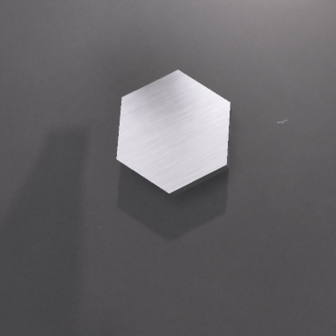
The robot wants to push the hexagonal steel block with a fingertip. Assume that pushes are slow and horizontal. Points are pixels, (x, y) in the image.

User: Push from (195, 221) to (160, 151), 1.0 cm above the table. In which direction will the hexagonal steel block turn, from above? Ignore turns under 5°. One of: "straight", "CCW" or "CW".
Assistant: CW
